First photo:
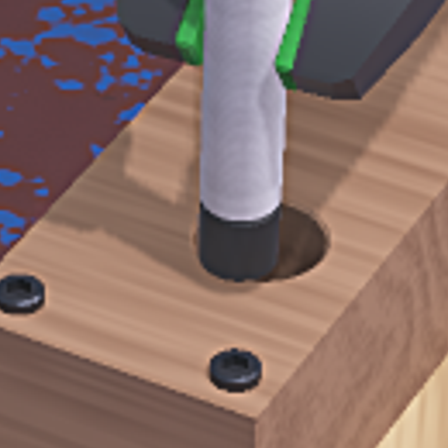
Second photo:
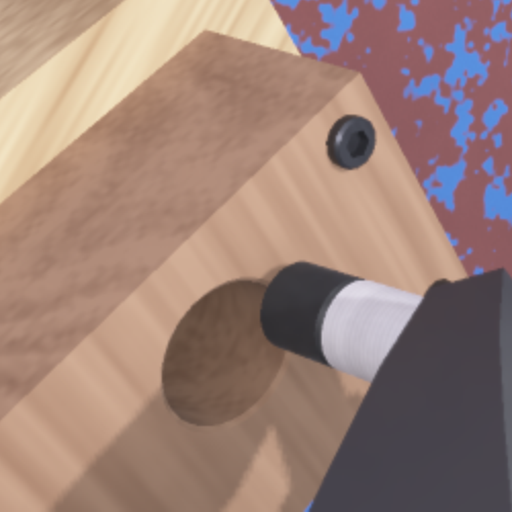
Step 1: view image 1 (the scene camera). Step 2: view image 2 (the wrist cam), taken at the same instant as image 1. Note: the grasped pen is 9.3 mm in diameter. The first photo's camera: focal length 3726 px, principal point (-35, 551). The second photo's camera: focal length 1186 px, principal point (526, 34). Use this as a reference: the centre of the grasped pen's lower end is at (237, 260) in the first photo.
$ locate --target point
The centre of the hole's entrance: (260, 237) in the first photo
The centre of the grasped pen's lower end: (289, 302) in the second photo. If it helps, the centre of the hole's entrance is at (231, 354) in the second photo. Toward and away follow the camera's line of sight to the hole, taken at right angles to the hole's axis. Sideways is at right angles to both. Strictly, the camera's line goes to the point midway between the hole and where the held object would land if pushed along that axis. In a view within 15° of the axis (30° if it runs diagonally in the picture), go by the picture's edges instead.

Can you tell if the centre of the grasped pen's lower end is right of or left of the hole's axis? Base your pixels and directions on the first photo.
Left
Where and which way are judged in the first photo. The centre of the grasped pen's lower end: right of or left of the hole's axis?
Left
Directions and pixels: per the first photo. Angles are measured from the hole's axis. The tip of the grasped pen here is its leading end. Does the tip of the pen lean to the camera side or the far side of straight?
It leans to the far side, by 5.1°.
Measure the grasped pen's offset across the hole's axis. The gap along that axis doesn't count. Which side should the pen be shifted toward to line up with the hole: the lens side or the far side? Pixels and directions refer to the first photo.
the far side
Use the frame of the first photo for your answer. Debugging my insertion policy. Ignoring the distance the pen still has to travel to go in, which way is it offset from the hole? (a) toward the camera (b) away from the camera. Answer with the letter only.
a
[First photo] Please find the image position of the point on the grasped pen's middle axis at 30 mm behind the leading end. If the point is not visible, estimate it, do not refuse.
(245, 62)
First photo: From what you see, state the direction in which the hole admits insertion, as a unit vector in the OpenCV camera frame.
[0.02, 0.74, 0.68]
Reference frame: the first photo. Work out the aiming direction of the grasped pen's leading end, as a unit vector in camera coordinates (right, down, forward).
[0.03, 0.67, 0.74]
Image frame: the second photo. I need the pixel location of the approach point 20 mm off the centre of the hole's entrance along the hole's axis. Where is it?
(354, 425)
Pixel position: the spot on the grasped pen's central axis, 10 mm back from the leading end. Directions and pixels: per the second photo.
(352, 324)
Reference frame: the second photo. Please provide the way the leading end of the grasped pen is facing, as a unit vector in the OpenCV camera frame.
[-0.78, -0.08, 0.62]
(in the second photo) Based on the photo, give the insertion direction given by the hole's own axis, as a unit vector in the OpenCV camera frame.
[-0.75, -0.16, 0.65]
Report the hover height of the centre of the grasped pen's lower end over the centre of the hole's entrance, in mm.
2 mm
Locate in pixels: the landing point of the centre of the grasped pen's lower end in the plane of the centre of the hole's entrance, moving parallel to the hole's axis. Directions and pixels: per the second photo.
(277, 296)
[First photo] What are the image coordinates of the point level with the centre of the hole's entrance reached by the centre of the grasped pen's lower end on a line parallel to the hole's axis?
(237, 274)
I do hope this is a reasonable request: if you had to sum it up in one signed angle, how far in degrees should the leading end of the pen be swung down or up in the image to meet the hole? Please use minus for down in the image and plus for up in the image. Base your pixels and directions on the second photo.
+5.0°
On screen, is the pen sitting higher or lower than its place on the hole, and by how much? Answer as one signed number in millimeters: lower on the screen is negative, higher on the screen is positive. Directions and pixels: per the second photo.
+7 mm
